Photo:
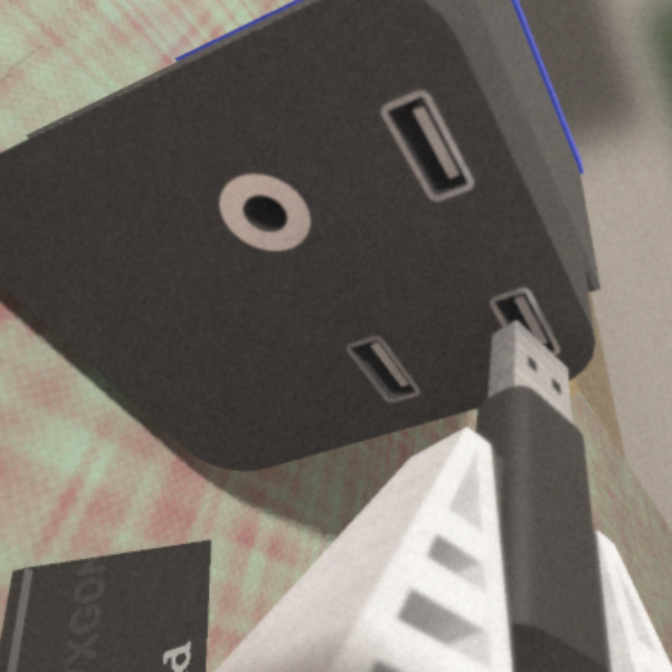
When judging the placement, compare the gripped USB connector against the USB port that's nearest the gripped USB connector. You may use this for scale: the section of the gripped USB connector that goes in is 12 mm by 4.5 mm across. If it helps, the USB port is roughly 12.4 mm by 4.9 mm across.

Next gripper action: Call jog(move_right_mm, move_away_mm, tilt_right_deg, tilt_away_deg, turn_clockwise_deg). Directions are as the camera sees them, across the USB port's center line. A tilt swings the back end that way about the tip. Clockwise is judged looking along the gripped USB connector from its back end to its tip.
jog(-0.7, -0.7, 0, -1, 16)
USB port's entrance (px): [525, 326]
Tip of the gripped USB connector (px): [530, 351]
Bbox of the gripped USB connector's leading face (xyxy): [491, 318, 568, 381]
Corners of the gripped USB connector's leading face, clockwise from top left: [491, 334], [516, 318], [568, 368], [543, 381]
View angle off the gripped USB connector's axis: 45°
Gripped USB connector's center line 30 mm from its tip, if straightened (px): [531, 575]
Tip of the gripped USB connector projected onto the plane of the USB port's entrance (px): [530, 330]
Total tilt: 1°
